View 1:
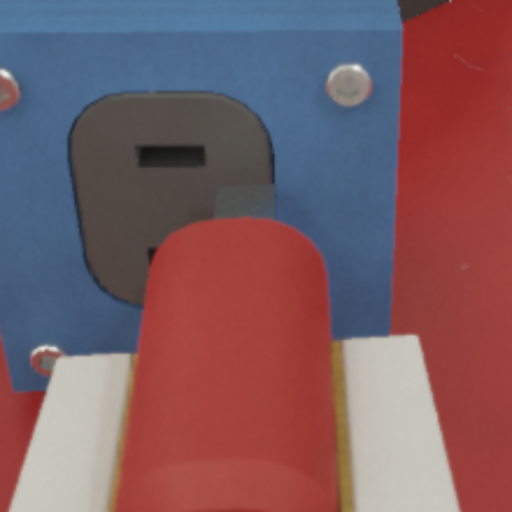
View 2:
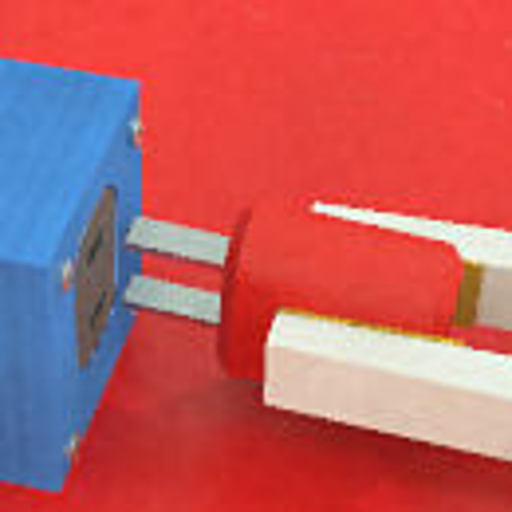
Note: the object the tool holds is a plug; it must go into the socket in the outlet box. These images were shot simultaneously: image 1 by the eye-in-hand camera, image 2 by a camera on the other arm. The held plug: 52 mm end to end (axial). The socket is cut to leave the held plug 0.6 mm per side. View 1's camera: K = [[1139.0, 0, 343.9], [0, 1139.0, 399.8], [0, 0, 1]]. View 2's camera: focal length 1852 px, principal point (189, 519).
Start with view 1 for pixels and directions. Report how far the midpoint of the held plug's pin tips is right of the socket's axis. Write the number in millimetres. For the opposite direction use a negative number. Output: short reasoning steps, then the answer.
Tip at (252, 238), socket at (176, 208)
Gap along the axis ≈ 2.3 mm
Pushed straight in, it lands at (252, 227)
Its miss has a component of 78.0 px right
Scale that way ≈ 8.98 px/mm
Offset = 78.0 / 8.98 = 8.7 mm
Final answer: 8.7

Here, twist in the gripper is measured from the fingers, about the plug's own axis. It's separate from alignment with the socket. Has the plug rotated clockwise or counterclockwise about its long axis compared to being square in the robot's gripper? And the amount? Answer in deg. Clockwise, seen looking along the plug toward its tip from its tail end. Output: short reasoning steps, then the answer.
Across its tip, its midline runs from (224, 240) to (280, 236)
Square in the fingers, that would run from (224, 240) to (280, 236)
So it's rolled about 0°
Final answer: 0°

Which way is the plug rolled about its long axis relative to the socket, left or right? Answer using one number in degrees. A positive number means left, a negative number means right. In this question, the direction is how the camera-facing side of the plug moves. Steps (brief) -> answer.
Across its tip, its midline runs from (224, 240) to (280, 236)
Matched to the socket, that would run from (224, 238) to (280, 238)
So it's rolled about 3° left
Final answer: 3

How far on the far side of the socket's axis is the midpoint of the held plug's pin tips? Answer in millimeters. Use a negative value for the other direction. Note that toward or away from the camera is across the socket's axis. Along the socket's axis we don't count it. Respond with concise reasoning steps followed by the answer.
View 1: tip at (252, 238), socket at (176, 208)
View 2: tip at (126, 261), socket at (97, 278)
Let g be the gap along the axis, d the offset away from view 1's camera, and s the offset to the right in view 1
s ≈ 8.7 mm
In view 1 it looks 2.0 mm out along the axis: 0.5 g + 0.86 d - 0.06 s = 2.0
In view 2 it looks 4.2 mm out along the axis: 0.97 g + 0.13 d + 0.2 s = 4.2
Solving: g = 2.3 mm, d = 1.6 mm
Final answer: 1.6

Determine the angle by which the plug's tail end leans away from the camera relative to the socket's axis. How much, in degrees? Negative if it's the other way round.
3

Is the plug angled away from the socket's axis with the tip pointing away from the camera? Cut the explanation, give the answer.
No
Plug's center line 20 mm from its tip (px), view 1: (247, 354)
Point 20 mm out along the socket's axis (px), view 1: (162, 311)
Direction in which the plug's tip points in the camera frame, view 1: [-0.04, -0.68, 0.73]
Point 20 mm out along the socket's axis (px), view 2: (221, 302)
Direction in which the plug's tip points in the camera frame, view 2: [-0.96, -0.25, 0.13]
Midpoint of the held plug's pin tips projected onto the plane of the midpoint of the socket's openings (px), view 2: (112, 258)
